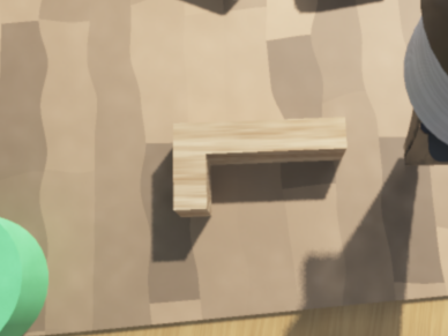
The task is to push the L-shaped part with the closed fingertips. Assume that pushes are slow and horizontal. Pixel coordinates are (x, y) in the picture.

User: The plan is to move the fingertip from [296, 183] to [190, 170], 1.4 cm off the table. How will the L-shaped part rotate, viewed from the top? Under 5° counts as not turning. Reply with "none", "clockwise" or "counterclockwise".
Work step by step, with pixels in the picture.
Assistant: In the picture, it goes mostly left.
The center of mass is at [244, 152].
The push's line passes below the center of mass.
Pushing left, below the center of mass, turns it clockwise.
Answer: clockwise
